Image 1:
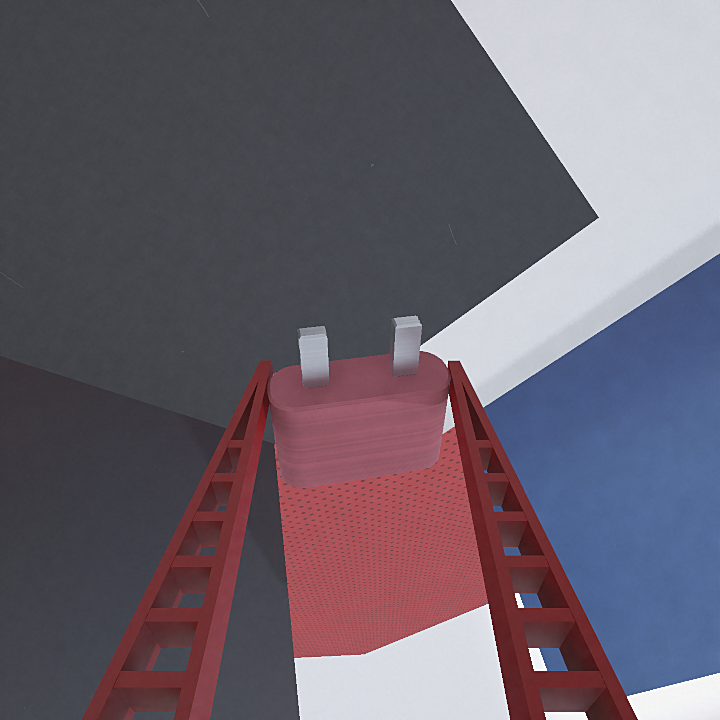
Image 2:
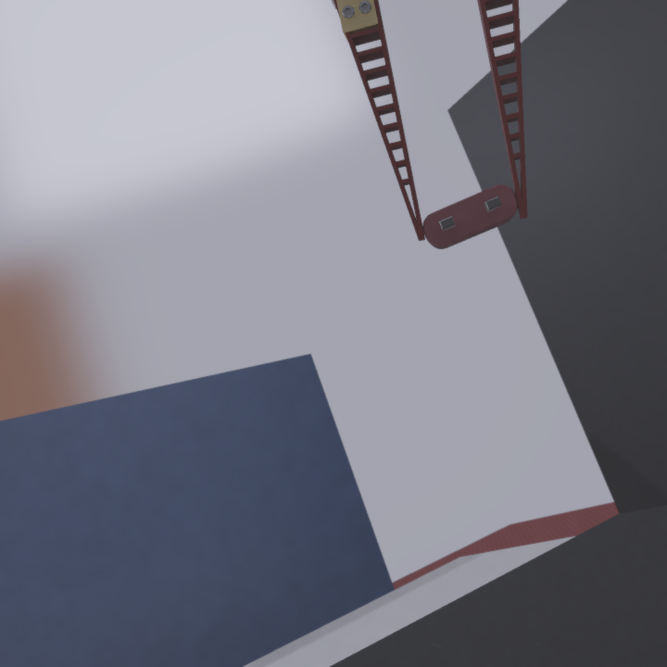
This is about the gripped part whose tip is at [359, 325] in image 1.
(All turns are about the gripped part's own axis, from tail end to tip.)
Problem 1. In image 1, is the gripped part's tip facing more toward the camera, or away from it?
toward
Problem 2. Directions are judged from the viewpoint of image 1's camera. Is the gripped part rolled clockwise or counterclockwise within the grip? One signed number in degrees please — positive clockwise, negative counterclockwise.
-11
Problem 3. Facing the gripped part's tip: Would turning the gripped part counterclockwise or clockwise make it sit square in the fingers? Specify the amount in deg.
clockwise, 11°
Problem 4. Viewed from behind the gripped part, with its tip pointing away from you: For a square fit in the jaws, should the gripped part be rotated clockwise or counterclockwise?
counterclockwise
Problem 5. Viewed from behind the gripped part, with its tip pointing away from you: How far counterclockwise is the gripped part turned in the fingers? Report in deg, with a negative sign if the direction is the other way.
-11
